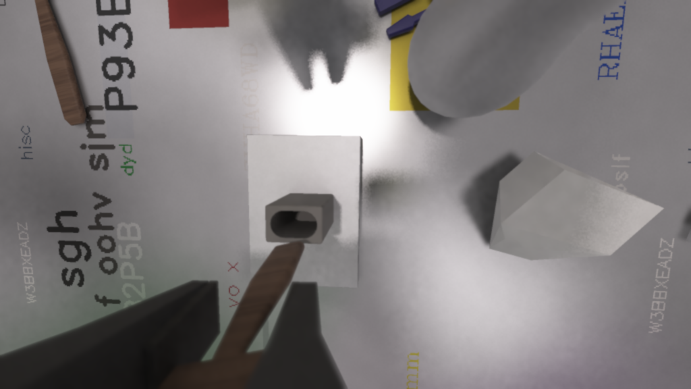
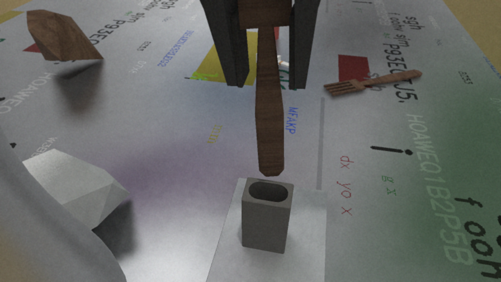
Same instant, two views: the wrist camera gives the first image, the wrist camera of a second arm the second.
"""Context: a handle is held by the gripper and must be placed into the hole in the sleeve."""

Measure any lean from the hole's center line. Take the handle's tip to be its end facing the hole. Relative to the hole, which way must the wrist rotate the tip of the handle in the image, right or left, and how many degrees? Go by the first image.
Right, 4.8 degrees

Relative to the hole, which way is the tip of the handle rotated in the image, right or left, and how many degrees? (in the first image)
Left, 4.8 degrees

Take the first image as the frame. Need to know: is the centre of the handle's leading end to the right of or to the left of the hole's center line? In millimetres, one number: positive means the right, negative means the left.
0

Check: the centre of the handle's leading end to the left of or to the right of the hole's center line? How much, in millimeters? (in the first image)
0 mm

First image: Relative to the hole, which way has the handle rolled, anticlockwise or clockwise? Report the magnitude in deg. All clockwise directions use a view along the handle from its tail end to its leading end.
12.4° anticlockwise

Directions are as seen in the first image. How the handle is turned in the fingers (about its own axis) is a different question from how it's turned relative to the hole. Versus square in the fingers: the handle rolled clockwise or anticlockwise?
Anticlockwise

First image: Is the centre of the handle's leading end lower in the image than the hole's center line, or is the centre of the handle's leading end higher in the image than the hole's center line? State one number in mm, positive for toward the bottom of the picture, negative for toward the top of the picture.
8

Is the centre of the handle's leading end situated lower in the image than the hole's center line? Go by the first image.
Yes
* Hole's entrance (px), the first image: (293, 224)
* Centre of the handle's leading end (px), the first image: (290, 245)
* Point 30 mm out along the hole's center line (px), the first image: (272, 244)
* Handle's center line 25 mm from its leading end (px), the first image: (278, 267)
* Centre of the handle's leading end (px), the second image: (271, 174)
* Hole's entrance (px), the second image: (268, 191)
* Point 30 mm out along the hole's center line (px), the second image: (271, 145)
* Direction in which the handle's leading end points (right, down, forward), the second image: [0.07, 0.77, 0.63]
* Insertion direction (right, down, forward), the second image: [-0.01, 0.76, 0.65]
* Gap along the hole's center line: 4 mm
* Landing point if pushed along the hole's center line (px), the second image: (271, 180)
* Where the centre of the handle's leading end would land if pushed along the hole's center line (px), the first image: (292, 243)

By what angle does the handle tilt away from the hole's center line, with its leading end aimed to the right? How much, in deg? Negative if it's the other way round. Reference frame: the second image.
4.7

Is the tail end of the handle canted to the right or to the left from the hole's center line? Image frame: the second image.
Left
